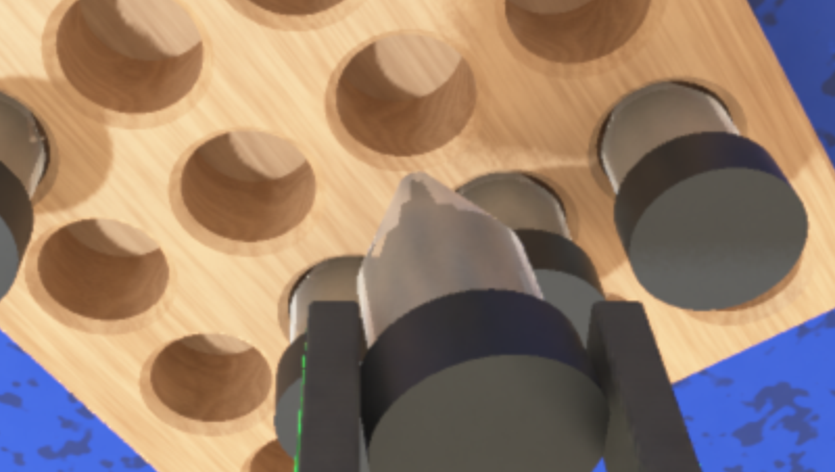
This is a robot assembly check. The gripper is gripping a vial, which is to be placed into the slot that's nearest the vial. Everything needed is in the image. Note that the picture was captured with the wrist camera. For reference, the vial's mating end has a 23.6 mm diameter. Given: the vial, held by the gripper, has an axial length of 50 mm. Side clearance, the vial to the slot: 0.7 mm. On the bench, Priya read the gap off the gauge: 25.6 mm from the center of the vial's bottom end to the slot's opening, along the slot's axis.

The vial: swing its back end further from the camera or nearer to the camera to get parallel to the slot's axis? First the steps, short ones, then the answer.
If it were straight, the vial would be seen about 35° from end-on
It's seen about 38° from end-on
Its back end leans 38 - 35 = 3° further from the camera, so its tip points nearer to the camera
So: nearer

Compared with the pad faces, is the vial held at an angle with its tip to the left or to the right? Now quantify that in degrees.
left, 7 degrees
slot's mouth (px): (407, 103)
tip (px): (416, 187)
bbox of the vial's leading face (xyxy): [397, 171, 435, 202]
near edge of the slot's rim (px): (398, 40)
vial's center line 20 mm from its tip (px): (441, 272)
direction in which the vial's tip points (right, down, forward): [-0.12, -0.50, 0.86]
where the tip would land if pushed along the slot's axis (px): (404, 103)
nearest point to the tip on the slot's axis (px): (419, 187)
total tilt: 5 degrees
